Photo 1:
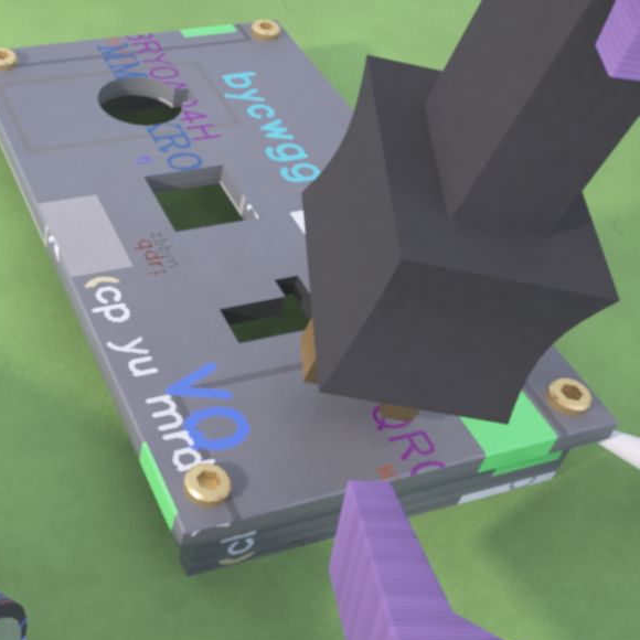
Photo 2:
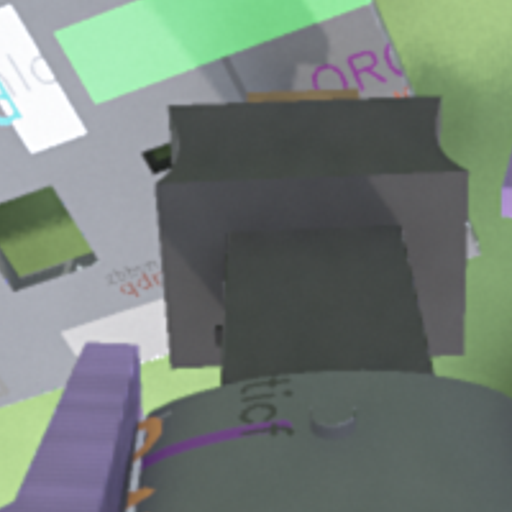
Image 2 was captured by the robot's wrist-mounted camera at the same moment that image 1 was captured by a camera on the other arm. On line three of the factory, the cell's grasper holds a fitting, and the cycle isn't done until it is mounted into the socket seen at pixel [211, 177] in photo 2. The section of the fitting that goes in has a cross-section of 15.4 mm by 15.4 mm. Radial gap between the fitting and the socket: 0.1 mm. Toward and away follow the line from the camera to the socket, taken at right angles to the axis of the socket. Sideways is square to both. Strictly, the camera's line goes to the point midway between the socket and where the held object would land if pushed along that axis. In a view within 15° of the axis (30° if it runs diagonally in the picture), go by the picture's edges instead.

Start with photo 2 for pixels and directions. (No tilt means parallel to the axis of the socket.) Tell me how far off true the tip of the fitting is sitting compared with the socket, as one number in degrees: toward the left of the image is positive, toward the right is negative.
3°
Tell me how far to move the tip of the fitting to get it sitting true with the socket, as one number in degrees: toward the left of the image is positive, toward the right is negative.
-3°
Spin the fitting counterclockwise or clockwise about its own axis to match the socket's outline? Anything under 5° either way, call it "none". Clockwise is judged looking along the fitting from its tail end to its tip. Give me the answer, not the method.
Counterclockwise
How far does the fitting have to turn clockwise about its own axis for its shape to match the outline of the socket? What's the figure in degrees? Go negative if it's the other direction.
-22
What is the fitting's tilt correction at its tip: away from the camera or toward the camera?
The tip needs 8° toward the camera.
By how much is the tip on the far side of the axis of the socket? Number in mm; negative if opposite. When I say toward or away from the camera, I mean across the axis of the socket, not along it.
-11.5
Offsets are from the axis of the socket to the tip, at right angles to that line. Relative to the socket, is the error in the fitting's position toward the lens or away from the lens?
Toward the lens
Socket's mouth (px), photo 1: (274, 317)
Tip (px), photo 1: (351, 371)
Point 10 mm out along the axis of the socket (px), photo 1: (287, 269)
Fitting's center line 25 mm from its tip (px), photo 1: (428, 252)
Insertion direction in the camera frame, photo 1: [-0.08, 0.70, 0.71]
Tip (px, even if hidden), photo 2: (303, 139)
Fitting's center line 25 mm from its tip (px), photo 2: (310, 217)
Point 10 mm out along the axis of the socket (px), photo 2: (203, 215)
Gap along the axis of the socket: 4.5 mm
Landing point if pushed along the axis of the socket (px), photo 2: (305, 123)
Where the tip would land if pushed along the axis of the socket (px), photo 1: (344, 391)
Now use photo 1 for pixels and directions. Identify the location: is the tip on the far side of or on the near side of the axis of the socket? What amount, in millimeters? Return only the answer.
10.9 mm to the near side
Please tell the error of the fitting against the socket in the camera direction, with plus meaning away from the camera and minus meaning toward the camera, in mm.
-10.9 mm
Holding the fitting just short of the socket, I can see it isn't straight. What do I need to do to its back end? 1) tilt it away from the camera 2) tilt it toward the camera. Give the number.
1
